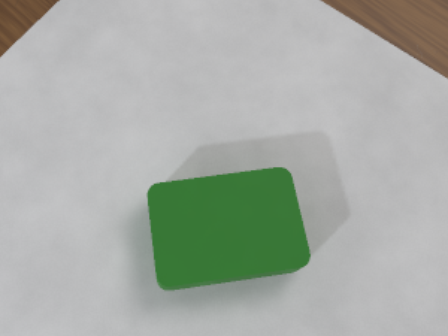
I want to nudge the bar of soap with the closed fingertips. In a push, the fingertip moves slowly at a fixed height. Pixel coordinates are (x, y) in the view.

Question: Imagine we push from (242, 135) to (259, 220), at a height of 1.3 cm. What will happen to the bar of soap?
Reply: It slides, and turns clockwise by about 30° (seen from above).
